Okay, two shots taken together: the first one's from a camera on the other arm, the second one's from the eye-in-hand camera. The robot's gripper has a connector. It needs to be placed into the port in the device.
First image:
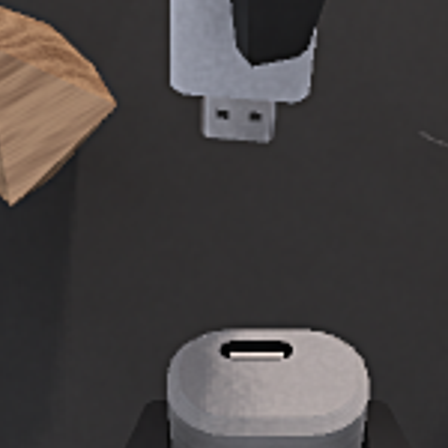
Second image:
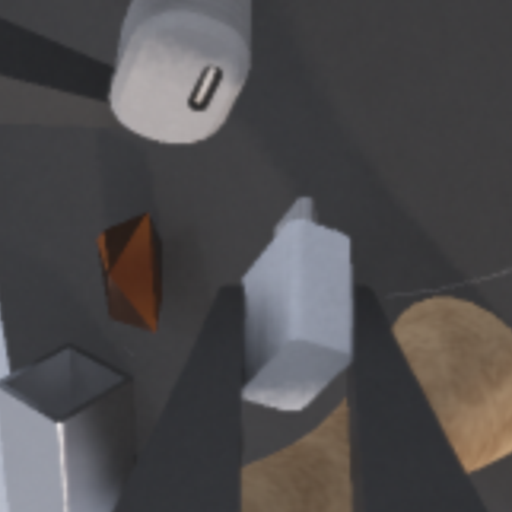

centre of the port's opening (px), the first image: (256, 349)
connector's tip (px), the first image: (237, 135)
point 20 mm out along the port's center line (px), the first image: (259, 217)
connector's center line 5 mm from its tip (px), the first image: (239, 96)
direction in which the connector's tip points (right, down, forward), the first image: [-0.05, 0.70, 0.71]
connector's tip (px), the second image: (295, 215)
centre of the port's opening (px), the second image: (205, 89)
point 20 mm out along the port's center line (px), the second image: (197, 188)
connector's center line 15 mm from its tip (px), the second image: (294, 310)
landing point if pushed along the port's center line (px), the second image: (292, 104)
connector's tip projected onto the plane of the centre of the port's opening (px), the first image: (237, 281)
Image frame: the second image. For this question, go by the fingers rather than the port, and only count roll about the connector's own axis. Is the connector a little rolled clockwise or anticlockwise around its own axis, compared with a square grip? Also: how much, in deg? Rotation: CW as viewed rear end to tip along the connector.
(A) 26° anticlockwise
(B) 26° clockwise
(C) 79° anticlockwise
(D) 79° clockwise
B
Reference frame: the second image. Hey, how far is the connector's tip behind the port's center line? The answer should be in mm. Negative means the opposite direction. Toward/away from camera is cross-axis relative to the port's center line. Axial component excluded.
2.4
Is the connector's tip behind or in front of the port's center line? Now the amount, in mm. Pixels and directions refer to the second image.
2.4 mm behind
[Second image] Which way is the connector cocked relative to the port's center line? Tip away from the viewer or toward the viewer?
toward
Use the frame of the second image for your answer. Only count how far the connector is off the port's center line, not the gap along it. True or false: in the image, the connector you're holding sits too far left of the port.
False
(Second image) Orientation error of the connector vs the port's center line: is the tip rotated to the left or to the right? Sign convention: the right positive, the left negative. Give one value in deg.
1
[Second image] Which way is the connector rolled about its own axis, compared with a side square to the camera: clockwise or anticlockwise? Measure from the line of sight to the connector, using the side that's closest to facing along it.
clockwise
